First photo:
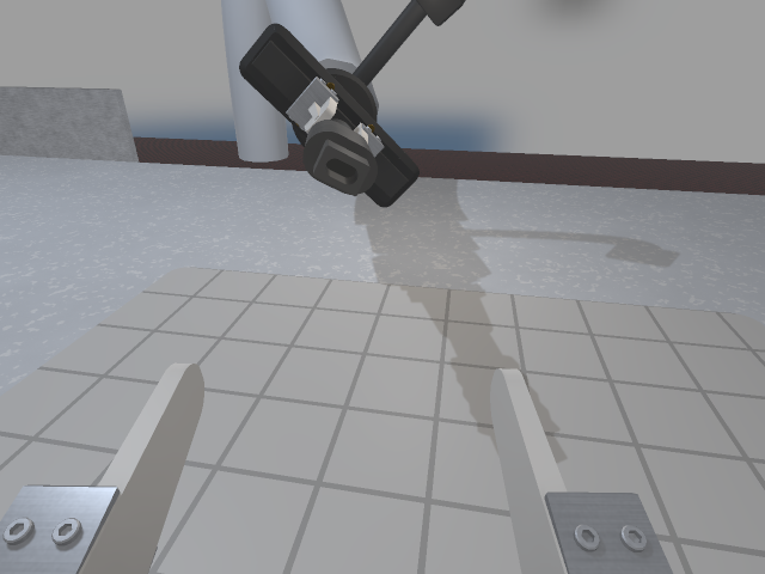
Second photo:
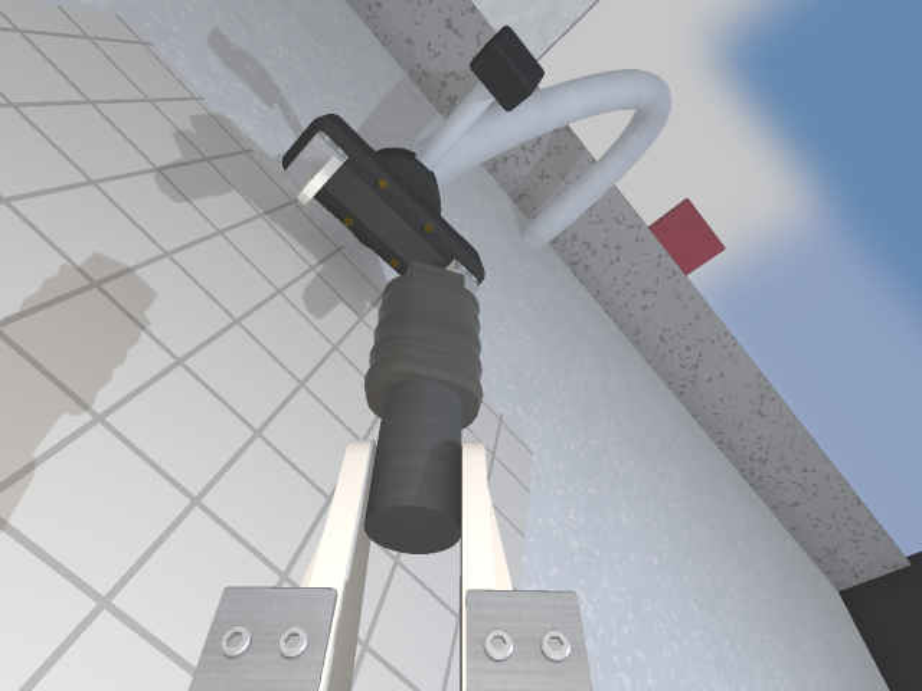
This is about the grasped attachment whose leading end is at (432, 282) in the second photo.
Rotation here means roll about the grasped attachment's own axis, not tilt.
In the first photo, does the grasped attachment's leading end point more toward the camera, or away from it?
Toward
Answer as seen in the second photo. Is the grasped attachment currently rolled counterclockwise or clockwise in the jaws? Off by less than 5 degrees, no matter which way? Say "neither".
Clockwise
